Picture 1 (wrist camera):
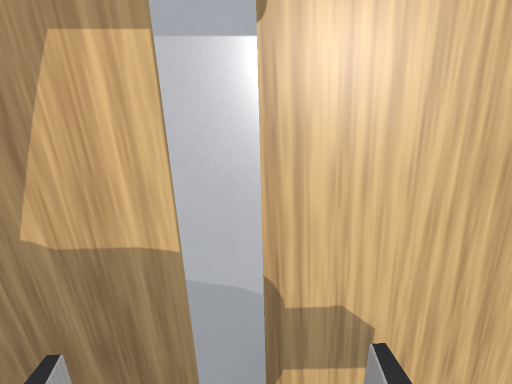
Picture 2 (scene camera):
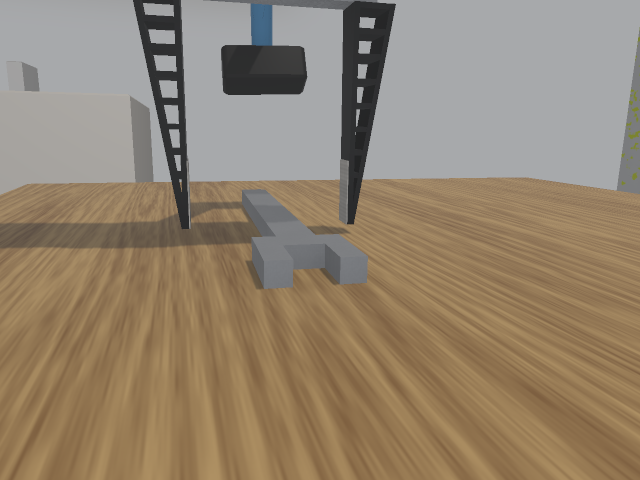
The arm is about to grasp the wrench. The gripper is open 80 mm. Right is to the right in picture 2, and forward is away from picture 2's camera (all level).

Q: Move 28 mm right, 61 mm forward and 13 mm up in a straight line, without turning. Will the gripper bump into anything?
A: No.
